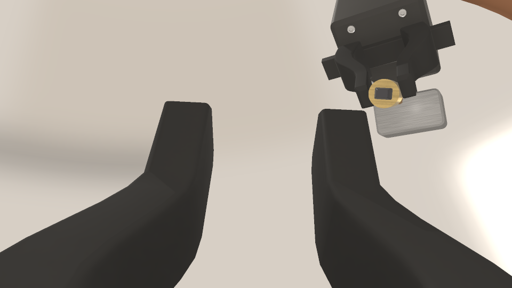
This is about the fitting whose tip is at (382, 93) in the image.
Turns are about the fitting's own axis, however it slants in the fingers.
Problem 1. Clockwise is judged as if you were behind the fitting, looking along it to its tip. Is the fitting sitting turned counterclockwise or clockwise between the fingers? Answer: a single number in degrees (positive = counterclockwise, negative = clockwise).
18

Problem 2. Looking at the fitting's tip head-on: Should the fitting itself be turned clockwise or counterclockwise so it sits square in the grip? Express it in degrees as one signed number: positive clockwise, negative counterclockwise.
-18

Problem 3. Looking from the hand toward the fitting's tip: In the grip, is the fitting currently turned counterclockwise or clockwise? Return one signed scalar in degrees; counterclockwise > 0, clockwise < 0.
18

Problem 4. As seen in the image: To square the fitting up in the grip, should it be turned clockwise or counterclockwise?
counterclockwise

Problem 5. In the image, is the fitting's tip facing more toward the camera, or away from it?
toward
